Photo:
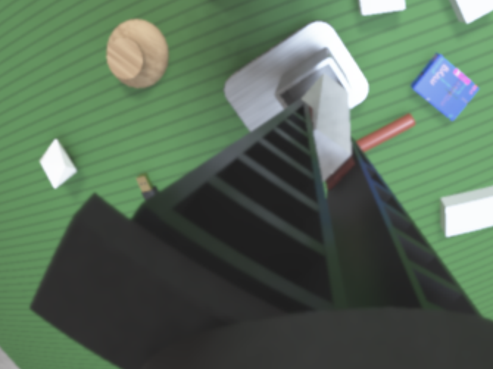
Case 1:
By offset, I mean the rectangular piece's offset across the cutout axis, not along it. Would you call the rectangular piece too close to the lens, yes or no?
No
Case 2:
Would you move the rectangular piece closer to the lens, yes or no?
Yes
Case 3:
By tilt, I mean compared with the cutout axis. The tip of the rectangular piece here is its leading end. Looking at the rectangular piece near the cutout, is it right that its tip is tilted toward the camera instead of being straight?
Yes
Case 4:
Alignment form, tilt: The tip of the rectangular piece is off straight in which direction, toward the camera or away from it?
The tip is off straight by 7° toward the camera.
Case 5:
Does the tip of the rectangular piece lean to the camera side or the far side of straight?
It leans to the camera side, by 7°.
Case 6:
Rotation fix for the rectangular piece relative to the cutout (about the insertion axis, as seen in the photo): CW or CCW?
CW
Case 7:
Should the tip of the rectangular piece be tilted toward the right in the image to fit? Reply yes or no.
no
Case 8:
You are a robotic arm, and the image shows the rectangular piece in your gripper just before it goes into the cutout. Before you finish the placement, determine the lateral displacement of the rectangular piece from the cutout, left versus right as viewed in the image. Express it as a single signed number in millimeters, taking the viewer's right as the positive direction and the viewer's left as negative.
+2.4 mm
